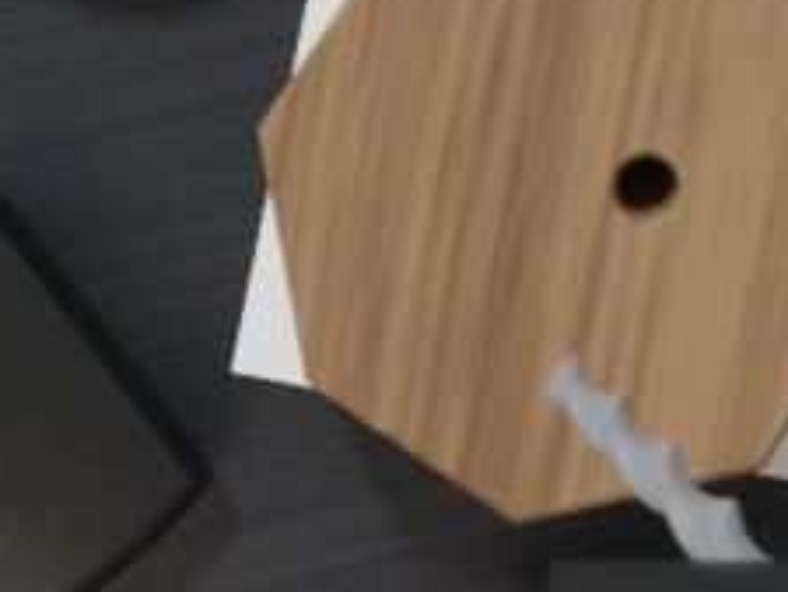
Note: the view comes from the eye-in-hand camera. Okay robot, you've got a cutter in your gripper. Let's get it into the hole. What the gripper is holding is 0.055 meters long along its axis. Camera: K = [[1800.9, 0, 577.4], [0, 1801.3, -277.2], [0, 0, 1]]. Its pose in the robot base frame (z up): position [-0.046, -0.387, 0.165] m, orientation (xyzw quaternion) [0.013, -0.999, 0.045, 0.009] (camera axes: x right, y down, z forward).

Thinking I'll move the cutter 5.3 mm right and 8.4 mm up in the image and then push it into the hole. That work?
No. Tilt the cutter's tail end 16° left, pivoting on its leading end. Then make that move, and push it straight in.
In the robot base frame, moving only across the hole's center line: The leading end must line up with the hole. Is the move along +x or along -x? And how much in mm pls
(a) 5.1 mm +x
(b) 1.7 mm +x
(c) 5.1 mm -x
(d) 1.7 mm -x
c
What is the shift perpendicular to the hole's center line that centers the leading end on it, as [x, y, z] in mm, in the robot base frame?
[-5.1, -8.6, 0.0]
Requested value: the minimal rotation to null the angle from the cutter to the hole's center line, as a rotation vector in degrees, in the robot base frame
[1, 16, 0]
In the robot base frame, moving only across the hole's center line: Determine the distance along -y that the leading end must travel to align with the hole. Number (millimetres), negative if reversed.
+8.6
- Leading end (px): (566, 376)
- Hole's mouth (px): (648, 188)
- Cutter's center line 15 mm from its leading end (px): (654, 467)
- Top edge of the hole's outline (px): (648, 156)
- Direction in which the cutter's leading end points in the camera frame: [-0.29, 0.05, 0.96]
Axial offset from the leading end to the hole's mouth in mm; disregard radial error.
Can't tell exactly when looking along the axis: roughly 4 to 17 mm. A look from the side would settle it.
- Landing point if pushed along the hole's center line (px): (564, 326)
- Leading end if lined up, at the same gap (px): (659, 222)
